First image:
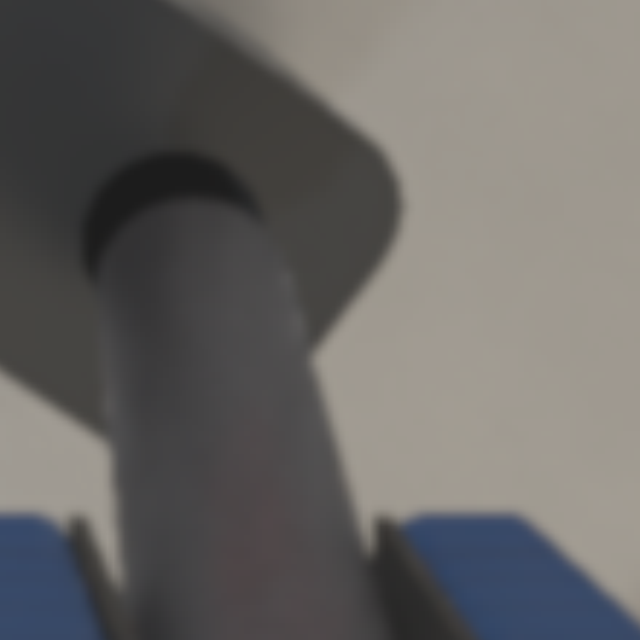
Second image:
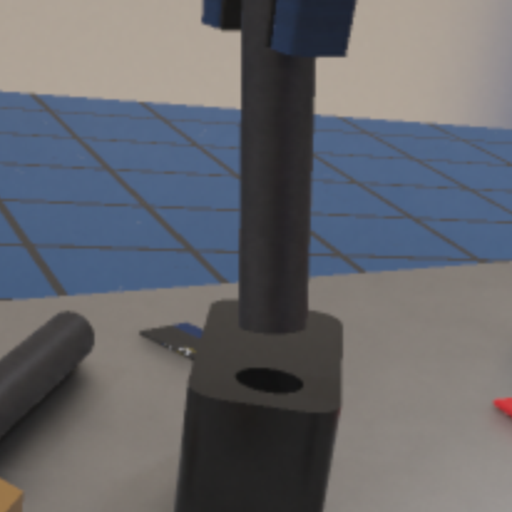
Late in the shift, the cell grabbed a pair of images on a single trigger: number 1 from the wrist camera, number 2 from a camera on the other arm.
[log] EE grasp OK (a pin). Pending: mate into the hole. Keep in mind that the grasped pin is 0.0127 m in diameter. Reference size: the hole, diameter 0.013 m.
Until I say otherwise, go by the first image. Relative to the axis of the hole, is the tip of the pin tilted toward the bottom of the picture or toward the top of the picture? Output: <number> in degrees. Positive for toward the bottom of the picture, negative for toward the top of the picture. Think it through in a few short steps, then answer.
Tip at x=192, y=290
50 mm back along its center line: x=252, y=619
If it were straight, that would be at x=387, y=569
The difference has a component of 53.7 px toward the bottom of the picture
At about 19.24 px/mm, that's 53.7 / 19.24 = 2.8 mm
Its tail end leans asin(2.8 / 50) = 3° that way, so its tip points toward the top of the picture
Final answer: -3
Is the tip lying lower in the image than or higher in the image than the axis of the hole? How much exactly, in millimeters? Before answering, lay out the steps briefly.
Tip at x=192, y=290, hole at x=172, y=240
Gap along the axis ≈ 10.5 mm
Pushed straight in, it lands at x=164, y=249
Its miss has a component of 9.2 px toward the bottom of the picture
Scale that way ≈ 13.83 px/mm
Offset = 9.2 / 13.83 = 0.7 mm
Final answer: 0.7 mm lower
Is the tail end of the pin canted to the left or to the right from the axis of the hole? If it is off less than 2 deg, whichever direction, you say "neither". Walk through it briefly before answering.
Tip at x=192, y=290
50 mm back along its center line: x=252, y=619
If it were straight, that would be at x=387, y=569
The difference has a component of 130.0 px to the left
At about 20.42 px/mm, that's 130.0 / 20.42 = 6.4 mm
Its tail end leans asin(6.4 / 50) = 7° that way, so its tip points to the right
Final answer: Left
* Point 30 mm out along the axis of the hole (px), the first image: x=265, y=368
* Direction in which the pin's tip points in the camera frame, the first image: [0.13, -0.26, 0.96]
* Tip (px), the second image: x=272, y=325
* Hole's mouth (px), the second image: x=269, y=380
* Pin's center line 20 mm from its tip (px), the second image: x=275, y=213
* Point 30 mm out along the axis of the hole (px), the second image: x=292, y=219
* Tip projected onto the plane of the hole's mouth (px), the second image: x=265, y=379
